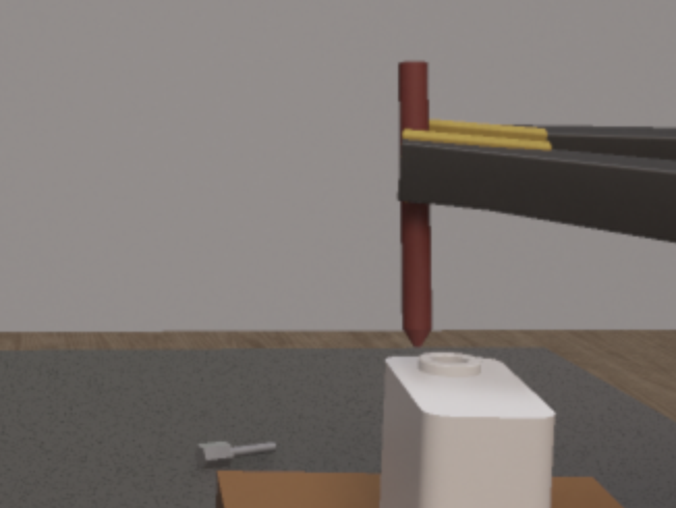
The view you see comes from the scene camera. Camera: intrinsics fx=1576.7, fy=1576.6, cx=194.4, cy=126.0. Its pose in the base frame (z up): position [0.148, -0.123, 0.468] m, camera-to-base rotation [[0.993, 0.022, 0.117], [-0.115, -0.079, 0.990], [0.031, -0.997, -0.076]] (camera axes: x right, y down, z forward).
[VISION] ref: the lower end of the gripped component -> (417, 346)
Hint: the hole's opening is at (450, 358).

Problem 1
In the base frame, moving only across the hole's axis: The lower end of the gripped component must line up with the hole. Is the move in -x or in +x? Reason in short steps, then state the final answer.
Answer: Move right ≈ 9.1 mm, along [0.96, -0.27, 0.00]
Move away from the camera ≈ 10.2 mm, along [0.27, 0.96, 0.00]
x: 9.1 × 0.96 + 10.2 × 0.27 = 11.5 mm
Answer: +x
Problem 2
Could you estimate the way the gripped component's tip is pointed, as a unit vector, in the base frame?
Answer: [0.01, -0.17, -0.99]
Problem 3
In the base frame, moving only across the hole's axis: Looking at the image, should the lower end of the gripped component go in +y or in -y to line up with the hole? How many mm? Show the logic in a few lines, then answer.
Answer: Move right ≈ 9.1 mm, along [0.96, -0.27, 0.00]
Move away from the camera ≈ 10.2 mm, along [0.27, 0.96, 0.00]
y: 9.1 × -0.27 + 10.2 × 0.96 = 7.3 mm
Answer: +y, 7.3 mm
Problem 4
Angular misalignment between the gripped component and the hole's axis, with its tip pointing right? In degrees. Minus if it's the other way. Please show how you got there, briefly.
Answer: Tip at (417, 346)
50 mm back along its center line: (414, 166)
If it were straight, that would be at (425, 166)
The difference has a component of 10.8 px left
At about 3.65 px/mm, that's 10.8 / 3.65 = 3.0 mm
Its top leans asin(3.0 / 50) = 3° that way, so its tip points right
Answer: 3
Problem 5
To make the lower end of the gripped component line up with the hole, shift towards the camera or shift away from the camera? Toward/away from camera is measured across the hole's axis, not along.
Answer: away
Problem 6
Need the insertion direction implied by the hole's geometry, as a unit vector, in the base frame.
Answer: [0.00, 0.00, -1.00]
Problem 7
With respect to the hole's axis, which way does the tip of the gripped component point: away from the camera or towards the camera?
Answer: towards
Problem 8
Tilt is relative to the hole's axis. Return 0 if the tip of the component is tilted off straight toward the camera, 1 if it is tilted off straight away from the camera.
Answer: 0
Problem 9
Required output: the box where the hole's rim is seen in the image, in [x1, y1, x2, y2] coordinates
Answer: [431, 354, 468, 363]
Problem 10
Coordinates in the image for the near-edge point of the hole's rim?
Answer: (450, 362)
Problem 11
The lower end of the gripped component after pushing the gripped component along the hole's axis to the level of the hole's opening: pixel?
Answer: (416, 364)
